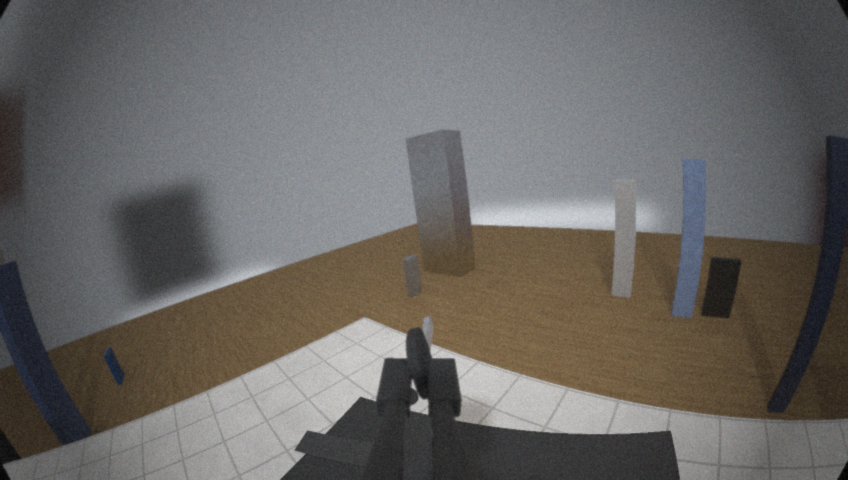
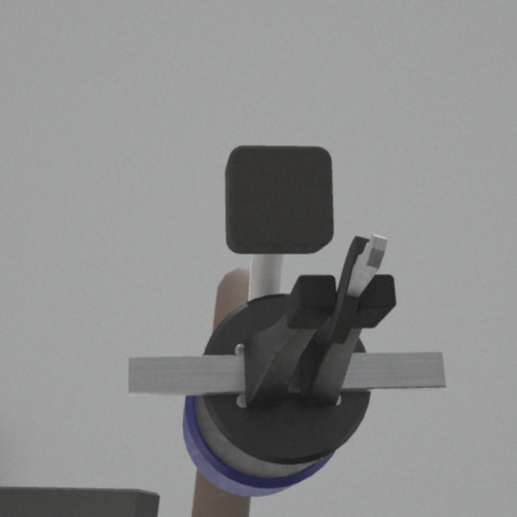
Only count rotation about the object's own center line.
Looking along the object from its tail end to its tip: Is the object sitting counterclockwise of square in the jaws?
Yes
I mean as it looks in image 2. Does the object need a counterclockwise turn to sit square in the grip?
Yes
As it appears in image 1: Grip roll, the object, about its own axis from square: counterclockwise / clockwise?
Counterclockwise
